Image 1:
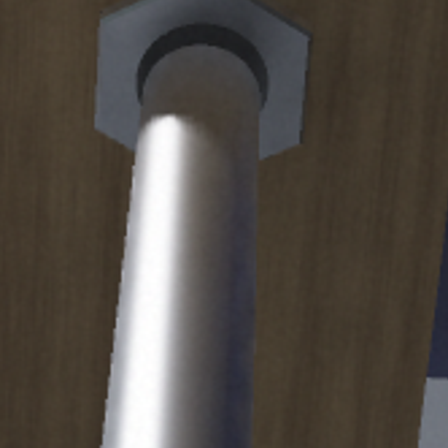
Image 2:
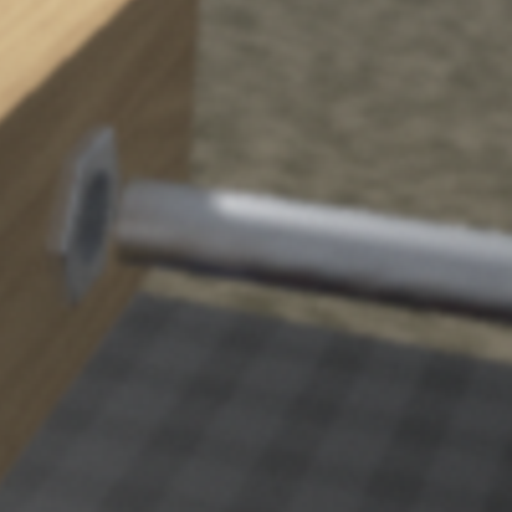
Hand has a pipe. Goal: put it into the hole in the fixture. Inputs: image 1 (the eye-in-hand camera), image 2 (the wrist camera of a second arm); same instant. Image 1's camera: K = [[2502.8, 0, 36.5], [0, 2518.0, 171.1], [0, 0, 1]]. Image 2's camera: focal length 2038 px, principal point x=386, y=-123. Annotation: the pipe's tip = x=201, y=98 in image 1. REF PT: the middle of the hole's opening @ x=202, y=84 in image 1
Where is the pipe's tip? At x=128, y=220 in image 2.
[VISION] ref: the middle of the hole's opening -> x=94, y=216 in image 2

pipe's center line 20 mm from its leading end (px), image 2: x=291, y=246
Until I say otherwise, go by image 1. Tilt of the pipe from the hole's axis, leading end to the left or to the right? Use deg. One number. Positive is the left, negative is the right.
0
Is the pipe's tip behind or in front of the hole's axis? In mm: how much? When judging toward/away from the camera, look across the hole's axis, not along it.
in front, 0.6 mm
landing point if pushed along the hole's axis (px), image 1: x=202, y=78
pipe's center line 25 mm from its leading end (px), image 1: x=191, y=240
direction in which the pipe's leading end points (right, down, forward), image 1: [0.09, -0.47, 0.88]
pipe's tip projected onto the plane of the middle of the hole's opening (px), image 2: x=95, y=215
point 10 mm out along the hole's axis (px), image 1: x=198, y=135
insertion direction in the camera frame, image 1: [0.09, -0.47, 0.88]
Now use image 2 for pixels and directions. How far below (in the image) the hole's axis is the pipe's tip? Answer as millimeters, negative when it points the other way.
-0.2
